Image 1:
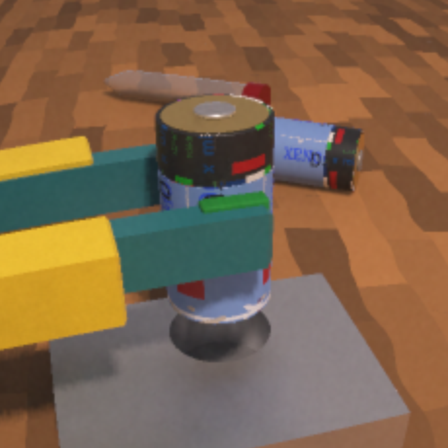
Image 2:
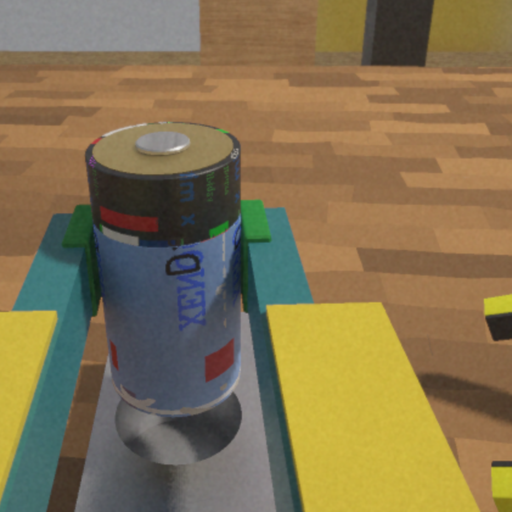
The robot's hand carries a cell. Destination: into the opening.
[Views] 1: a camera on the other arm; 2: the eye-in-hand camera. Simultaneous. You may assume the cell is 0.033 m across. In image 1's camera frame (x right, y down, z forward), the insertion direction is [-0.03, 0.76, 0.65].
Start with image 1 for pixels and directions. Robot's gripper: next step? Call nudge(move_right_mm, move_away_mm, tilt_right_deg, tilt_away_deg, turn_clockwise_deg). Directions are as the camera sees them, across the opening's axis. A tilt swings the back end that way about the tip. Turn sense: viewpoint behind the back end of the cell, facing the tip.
nudge(0.0, 0.0, 0, 0, 0)
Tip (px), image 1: [219, 293]
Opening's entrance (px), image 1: [219, 328]
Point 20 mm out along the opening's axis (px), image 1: [218, 279]
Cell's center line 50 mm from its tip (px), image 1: [215, 148]
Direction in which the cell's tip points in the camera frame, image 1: [-0.02, 0.76, 0.64]
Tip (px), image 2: [176, 370]
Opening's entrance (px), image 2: [178, 412]
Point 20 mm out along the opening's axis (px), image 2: [175, 353]
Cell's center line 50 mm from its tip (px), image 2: [165, 193]
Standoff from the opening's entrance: 14.7 mm
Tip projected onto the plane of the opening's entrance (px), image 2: [178, 412]
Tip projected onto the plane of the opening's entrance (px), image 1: [219, 328]
